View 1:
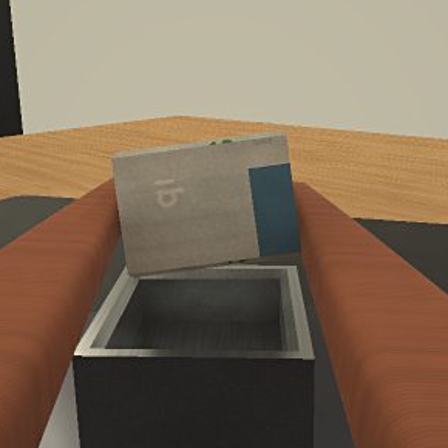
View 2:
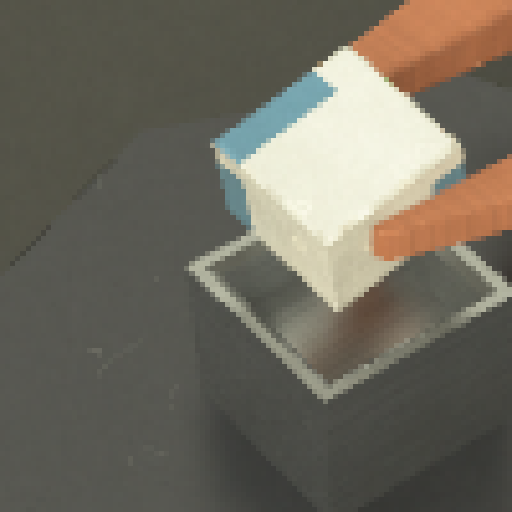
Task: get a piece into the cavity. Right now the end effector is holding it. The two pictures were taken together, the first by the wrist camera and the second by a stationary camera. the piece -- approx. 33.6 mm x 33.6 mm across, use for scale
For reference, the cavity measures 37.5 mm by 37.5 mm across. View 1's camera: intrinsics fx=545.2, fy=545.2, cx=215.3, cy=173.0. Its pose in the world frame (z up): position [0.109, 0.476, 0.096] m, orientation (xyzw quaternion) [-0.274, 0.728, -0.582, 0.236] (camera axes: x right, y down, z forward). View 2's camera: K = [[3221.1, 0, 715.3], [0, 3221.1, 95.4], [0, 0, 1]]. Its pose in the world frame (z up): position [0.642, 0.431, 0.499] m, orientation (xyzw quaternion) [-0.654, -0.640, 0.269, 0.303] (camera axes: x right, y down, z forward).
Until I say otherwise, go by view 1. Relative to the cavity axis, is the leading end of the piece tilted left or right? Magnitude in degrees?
6° right
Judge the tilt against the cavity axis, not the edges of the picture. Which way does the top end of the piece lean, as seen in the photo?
Left
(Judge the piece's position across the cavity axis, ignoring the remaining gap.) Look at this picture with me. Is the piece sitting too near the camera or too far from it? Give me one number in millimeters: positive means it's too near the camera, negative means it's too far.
+3.2 mm
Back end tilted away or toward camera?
away
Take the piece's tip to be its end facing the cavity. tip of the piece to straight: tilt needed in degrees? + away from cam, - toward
+10°
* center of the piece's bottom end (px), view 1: (216, 251)
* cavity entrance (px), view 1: (202, 302)
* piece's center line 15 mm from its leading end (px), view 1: (207, 185)
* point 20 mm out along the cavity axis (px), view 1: (199, 220)
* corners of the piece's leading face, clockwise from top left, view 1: (155, 248), (280, 231), (296, 256), (134, 277)
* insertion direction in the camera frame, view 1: [0.03, 0.98, 0.21]
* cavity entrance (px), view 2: (351, 279)
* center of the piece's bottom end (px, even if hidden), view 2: (349, 213)
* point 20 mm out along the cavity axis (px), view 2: (347, 207)
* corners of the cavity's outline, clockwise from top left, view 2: (219, 268), (372, 187), (484, 290), (329, 377)
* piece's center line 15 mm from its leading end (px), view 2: (341, 169)
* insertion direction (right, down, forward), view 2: [-0.04, 0.74, 0.67]
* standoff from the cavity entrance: 13.7 mm
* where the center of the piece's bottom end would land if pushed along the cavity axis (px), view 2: (352, 262)
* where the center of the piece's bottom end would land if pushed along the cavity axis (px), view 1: (218, 308)
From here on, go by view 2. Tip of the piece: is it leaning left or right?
Right.
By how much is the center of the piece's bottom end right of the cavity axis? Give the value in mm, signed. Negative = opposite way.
+0.3
